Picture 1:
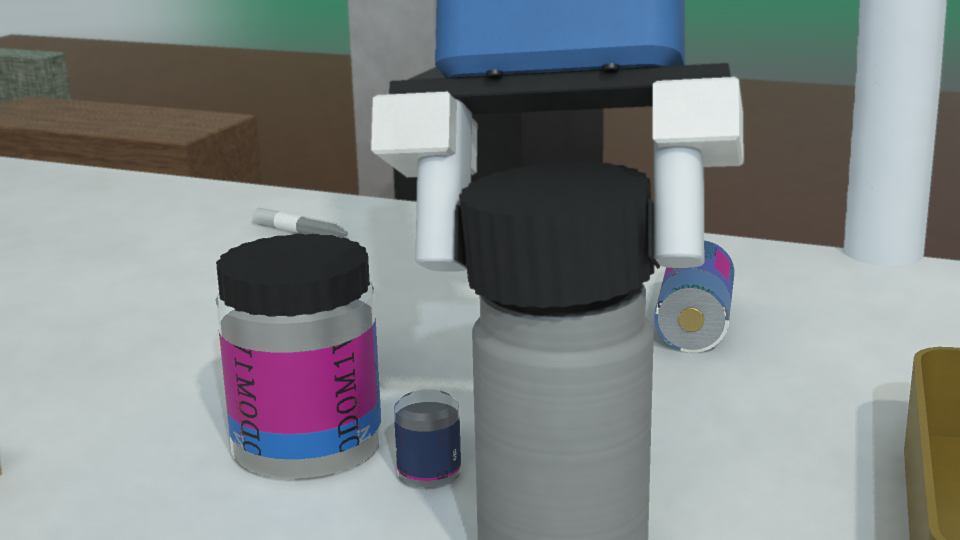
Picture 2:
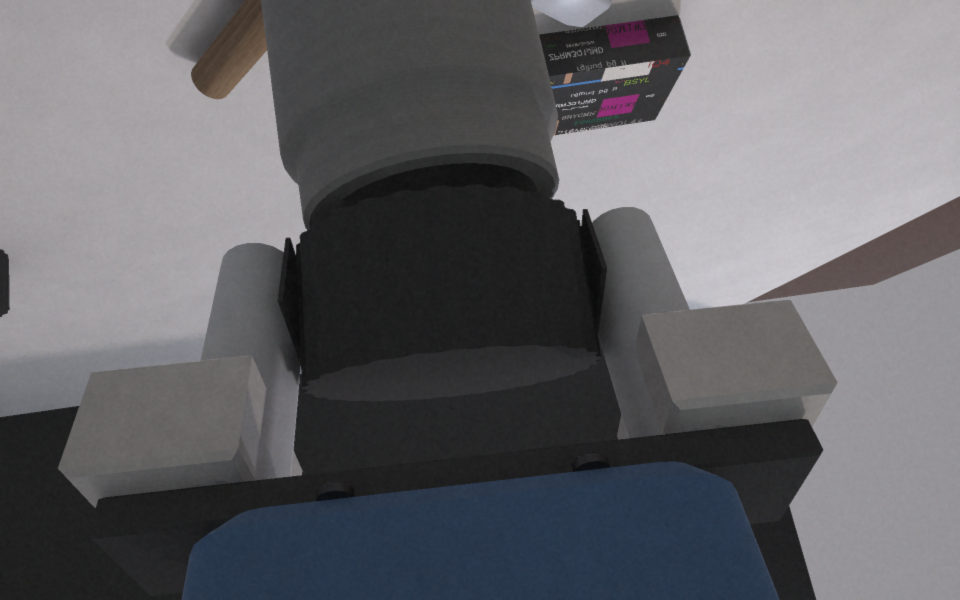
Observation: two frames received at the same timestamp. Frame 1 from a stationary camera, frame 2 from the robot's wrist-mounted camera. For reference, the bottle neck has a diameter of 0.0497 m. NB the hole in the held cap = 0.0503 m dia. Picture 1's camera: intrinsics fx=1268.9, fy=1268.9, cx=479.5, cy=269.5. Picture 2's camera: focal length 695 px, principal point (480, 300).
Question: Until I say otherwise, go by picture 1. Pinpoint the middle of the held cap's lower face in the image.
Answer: (560, 273)
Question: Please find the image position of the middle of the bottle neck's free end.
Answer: (562, 286)
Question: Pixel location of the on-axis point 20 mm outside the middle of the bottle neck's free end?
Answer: (562, 223)
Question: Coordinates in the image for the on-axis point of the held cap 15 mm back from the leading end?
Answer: (557, 224)
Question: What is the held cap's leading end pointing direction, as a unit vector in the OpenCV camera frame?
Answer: [0.10, 0.94, 0.33]
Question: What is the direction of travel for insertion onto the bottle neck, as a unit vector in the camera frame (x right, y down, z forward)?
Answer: [0.02, 0.94, 0.35]
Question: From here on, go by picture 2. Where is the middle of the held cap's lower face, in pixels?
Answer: (440, 244)
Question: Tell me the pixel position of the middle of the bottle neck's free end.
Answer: (434, 212)
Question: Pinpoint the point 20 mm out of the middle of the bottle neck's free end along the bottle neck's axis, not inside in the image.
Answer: (452, 311)
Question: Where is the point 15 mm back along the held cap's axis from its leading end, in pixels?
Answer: (447, 318)
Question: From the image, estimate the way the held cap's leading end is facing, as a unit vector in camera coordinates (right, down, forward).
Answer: [-0.11, -0.96, 0.26]
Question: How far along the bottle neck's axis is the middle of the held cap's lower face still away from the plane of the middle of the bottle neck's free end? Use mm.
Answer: 5.5 mm
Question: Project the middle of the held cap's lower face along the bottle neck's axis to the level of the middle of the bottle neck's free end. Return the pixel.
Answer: (435, 218)
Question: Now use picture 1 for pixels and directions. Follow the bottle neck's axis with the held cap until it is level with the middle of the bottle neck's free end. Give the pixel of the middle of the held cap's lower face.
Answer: (560, 290)
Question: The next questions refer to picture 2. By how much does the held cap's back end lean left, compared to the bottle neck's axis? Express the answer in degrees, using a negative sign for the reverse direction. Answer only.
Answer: 4
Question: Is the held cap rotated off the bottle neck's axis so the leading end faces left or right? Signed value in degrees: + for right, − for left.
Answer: 4
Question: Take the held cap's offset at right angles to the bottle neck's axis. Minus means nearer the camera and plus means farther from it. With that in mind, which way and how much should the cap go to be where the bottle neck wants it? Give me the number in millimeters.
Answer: -3.2 mm
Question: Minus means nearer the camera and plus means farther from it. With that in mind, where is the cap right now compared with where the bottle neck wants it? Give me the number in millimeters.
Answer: +3.2 mm
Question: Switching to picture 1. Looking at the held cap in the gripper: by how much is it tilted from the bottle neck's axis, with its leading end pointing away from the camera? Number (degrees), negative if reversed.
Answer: -1
